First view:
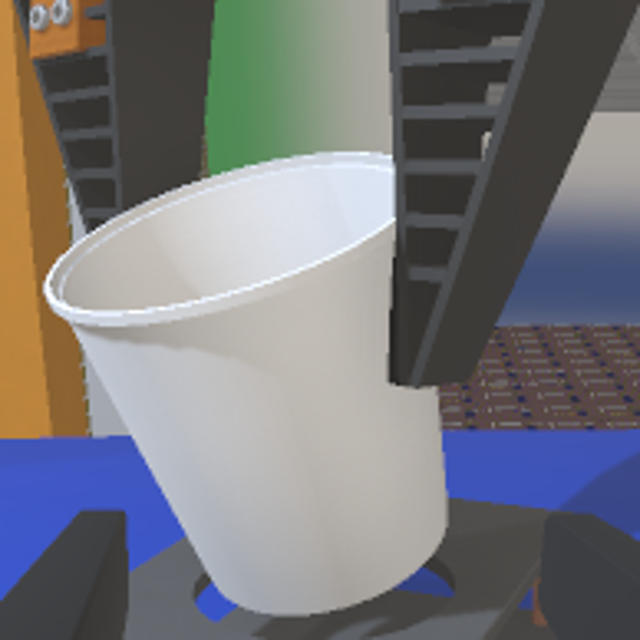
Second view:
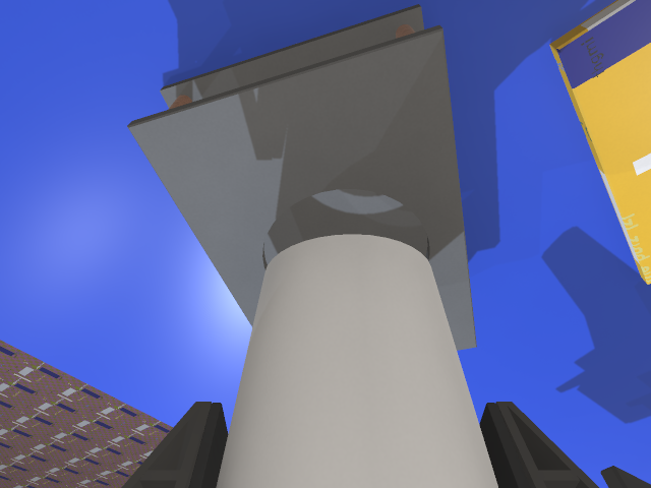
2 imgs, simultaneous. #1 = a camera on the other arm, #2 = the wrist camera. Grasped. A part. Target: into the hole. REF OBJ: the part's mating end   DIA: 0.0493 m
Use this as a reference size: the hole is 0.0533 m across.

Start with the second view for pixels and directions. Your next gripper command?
Swing the part's back end 18.3 degrees to the near side, pivoting on its leading end. Then guide it straight in.
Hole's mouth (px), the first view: (324, 584)
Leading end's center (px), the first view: (326, 534)
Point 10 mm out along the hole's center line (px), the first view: (322, 538)
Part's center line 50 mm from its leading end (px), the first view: (257, 310)
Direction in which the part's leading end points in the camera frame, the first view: [0.28, 0.81, 0.52]
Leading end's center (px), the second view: (347, 280)
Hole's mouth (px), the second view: (345, 260)
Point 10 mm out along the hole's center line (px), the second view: (347, 282)
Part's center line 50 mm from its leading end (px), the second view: (354, 470)
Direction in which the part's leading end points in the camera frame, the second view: [0.00, -0.84, 0.54]
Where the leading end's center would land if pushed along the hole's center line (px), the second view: (346, 257)
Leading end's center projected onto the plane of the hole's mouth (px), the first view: (328, 582)
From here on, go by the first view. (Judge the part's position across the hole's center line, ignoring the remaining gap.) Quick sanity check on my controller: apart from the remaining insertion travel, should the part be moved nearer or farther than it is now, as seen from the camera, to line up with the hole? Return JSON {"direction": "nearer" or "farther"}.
{"direction": "nearer"}
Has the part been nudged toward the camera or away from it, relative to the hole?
Away from it
